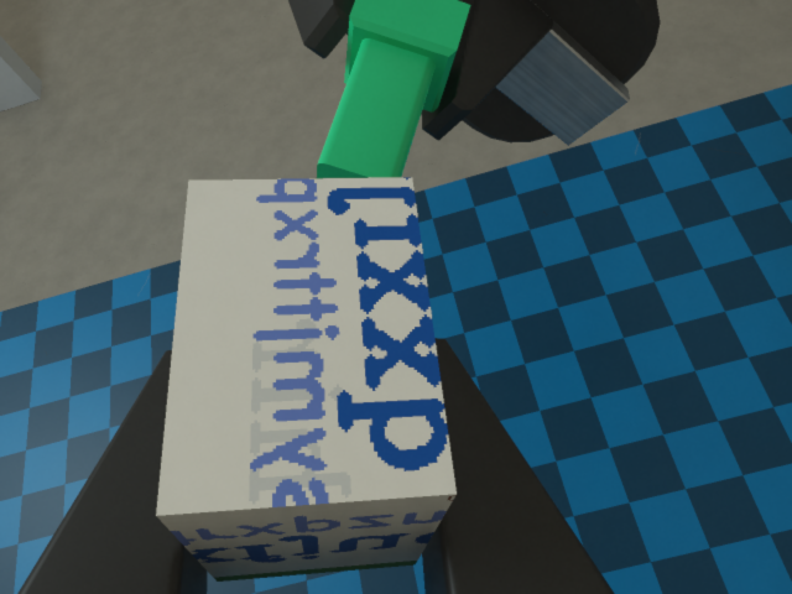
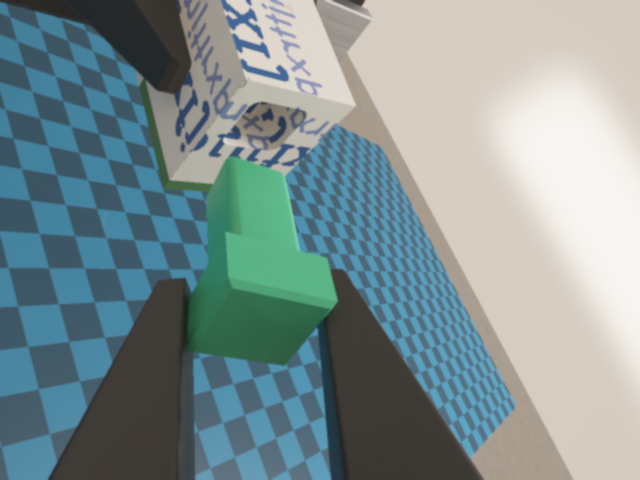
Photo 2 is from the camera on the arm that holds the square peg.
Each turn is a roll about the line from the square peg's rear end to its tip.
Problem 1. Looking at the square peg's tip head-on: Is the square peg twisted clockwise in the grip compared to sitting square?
No

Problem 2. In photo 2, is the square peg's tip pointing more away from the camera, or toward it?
Away
